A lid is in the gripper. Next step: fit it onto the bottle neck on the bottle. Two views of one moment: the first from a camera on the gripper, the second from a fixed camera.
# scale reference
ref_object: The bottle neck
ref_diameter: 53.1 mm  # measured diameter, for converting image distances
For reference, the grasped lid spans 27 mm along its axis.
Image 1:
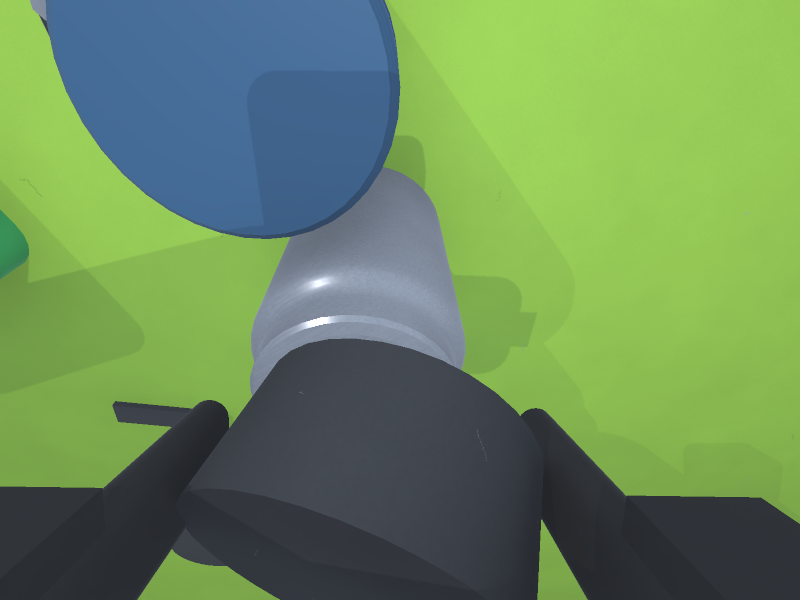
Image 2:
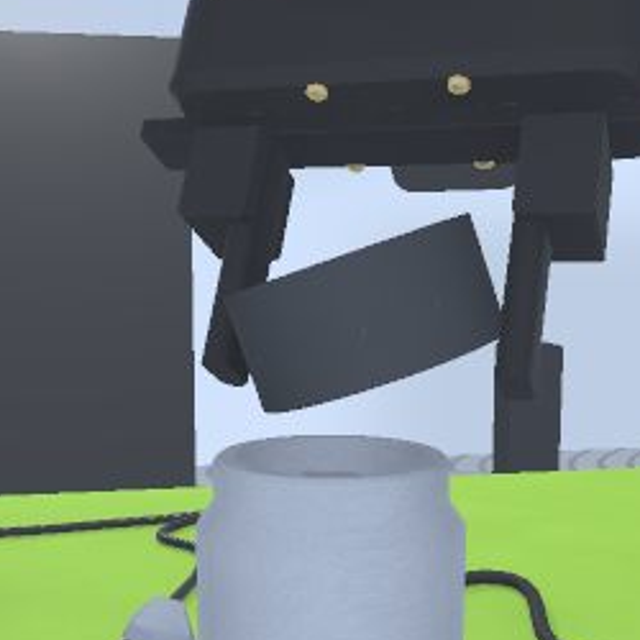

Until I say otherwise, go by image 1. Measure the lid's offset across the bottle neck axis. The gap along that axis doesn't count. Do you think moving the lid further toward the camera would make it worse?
Yes

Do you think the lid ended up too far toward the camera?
Yes

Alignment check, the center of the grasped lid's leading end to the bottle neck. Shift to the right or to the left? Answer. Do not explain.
Left

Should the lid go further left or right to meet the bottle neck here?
left

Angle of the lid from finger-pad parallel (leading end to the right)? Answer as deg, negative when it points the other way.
18

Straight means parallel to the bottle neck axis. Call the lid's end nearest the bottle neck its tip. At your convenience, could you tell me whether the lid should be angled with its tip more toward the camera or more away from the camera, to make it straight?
Away

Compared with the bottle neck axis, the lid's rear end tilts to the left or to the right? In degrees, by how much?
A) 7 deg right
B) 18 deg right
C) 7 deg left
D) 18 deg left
D

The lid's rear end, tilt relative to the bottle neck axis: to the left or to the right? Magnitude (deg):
Left, 18 deg
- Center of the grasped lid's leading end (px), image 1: (395, 441)
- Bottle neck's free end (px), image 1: (355, 399)
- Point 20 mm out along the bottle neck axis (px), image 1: (348, 472)
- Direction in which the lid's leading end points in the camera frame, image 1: [0.30, -0.61, 0.73]
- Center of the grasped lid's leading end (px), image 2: (384, 370)
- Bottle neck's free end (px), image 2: (331, 454)
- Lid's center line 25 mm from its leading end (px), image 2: (349, 265)
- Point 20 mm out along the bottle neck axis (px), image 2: (331, 365)
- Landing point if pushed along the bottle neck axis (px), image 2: (383, 450)
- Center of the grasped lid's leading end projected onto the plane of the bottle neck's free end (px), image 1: (394, 375)

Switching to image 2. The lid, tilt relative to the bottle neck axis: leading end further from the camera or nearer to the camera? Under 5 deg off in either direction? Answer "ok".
ok
